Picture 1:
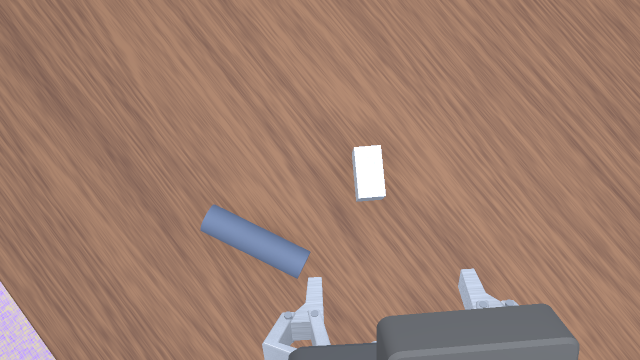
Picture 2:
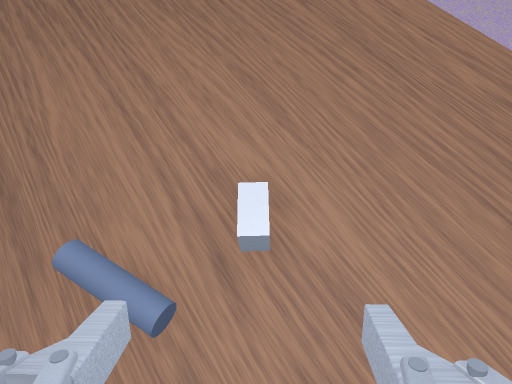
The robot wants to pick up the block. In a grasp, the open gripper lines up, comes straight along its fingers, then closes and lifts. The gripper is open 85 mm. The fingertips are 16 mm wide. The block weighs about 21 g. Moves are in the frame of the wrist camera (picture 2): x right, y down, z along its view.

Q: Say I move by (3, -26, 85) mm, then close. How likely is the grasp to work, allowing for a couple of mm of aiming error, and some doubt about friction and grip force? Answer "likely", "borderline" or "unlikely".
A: borderline
